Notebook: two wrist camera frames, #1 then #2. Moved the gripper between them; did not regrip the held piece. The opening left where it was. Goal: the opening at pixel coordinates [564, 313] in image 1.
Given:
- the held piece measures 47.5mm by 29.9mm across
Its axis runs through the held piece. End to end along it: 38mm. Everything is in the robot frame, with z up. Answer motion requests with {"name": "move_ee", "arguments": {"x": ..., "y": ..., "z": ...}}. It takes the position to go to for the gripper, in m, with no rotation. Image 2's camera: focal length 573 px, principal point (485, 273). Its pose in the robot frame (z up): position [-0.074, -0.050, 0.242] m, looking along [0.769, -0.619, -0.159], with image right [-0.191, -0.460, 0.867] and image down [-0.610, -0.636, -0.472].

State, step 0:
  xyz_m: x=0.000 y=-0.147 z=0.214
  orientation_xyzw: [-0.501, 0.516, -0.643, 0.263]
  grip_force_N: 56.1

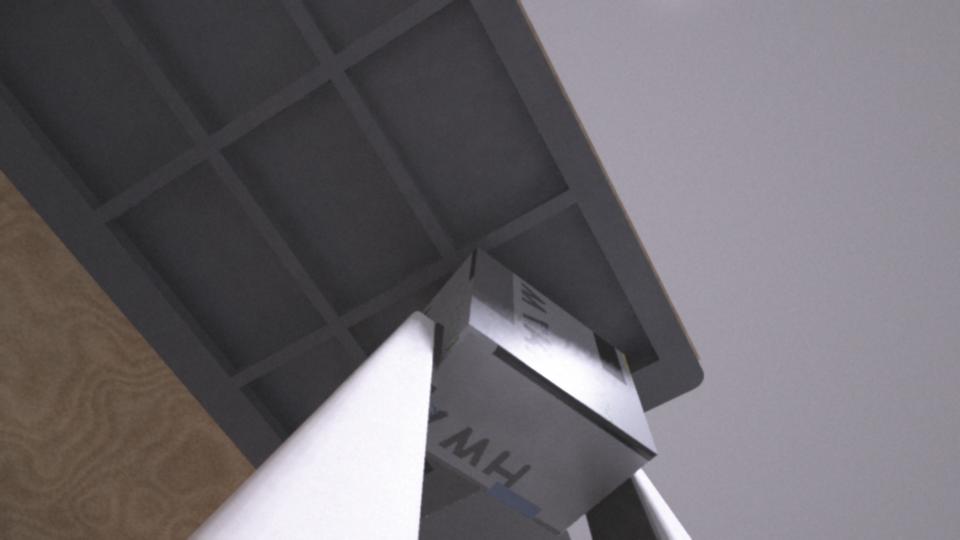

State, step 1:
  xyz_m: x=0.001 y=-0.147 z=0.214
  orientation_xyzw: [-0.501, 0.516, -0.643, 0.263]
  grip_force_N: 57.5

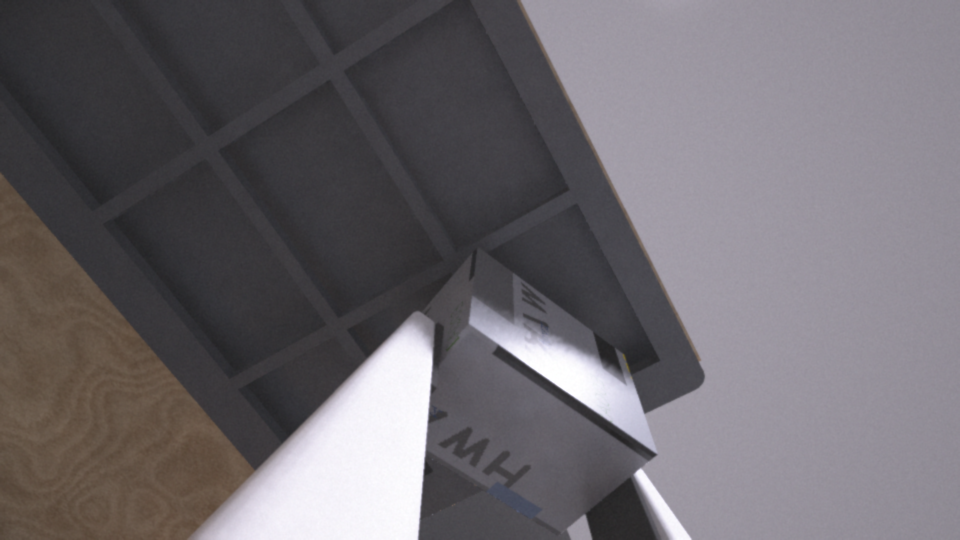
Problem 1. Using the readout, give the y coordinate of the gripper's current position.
-0.147 m

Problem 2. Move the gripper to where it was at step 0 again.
{"name": "move_ee", "arguments": {"x": 0.000, "y": -0.147, "z": 0.214}}
